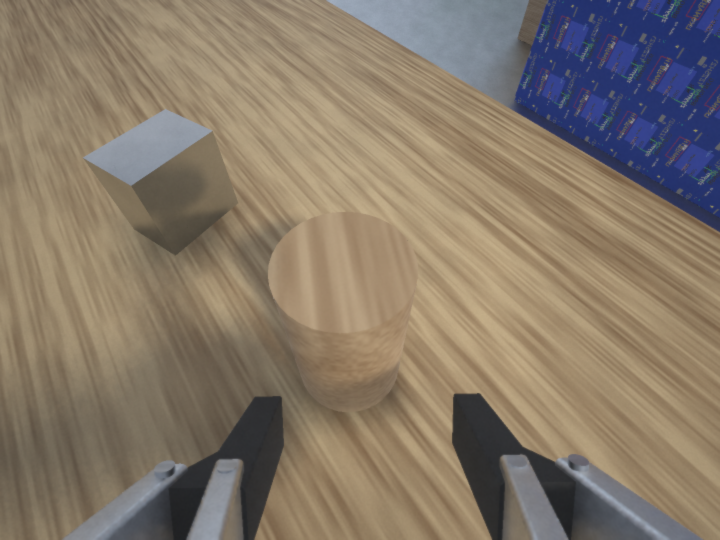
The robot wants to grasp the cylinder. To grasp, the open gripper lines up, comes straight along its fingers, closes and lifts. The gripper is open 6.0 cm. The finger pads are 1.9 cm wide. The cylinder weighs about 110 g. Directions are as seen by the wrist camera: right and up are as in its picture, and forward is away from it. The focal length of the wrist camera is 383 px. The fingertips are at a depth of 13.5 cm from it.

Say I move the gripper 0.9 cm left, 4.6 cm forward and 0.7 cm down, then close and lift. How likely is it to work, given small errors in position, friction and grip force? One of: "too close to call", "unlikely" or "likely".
unlikely

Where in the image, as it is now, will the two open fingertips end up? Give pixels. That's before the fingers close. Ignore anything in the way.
[283, 397] and [410, 395]

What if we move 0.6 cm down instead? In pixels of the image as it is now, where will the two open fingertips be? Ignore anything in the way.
[282, 439] and [452, 436]

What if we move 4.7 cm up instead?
[282, 289] and [452, 287]

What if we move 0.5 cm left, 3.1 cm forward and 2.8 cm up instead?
[284, 329] and [422, 327]
